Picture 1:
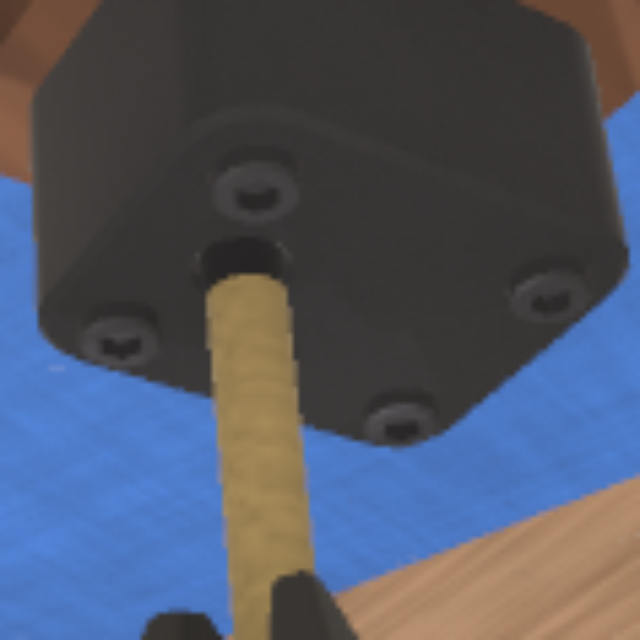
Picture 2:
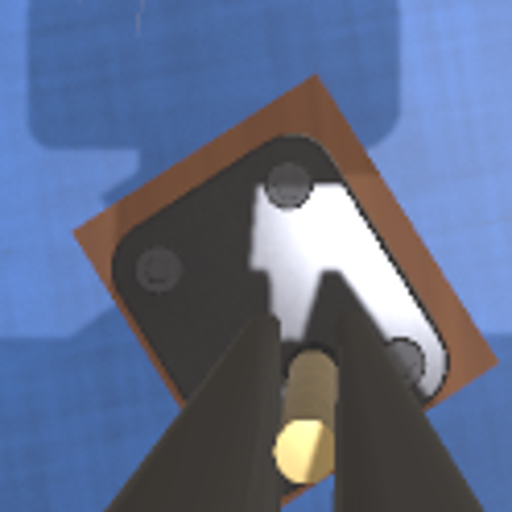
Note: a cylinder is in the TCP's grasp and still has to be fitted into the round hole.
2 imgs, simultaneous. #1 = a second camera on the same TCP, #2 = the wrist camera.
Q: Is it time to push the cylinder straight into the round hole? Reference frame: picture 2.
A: Yes. It's lined up and straight, so push it straight in.
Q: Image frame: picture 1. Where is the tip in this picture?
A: (247, 299)
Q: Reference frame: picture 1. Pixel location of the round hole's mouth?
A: (242, 270)
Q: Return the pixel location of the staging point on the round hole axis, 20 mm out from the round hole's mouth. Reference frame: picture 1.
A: (266, 534)
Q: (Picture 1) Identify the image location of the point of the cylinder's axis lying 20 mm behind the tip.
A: (271, 566)
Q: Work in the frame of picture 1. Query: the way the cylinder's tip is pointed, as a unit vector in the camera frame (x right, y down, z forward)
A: [-0.09, -0.90, 0.42]
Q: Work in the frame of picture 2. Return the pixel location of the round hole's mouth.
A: (313, 373)
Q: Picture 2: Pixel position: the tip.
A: (312, 375)
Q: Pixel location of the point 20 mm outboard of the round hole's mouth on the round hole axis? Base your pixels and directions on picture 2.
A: (311, 405)
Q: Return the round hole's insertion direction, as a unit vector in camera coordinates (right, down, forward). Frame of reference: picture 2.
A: [-0.01, 0.09, 1.00]
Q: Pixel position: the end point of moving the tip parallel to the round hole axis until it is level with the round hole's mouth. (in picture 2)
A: (313, 372)
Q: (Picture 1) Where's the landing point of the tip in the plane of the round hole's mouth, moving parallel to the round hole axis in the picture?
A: (244, 271)
